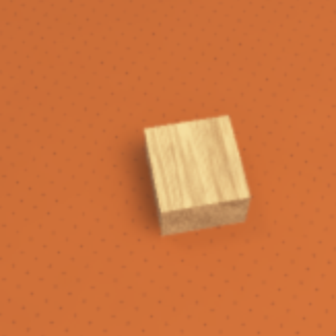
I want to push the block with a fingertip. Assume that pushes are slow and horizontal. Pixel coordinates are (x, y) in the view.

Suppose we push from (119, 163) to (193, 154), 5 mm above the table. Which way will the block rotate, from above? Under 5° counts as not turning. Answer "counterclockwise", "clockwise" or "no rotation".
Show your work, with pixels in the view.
In the view, it goes mostly right.
The center of mass is at (195, 175). Projected to the push's height, it's at (194, 184).
The push's line passes above the center of mass.
Pushing right, above the center of mass, turns it clockwise.
Answer: clockwise
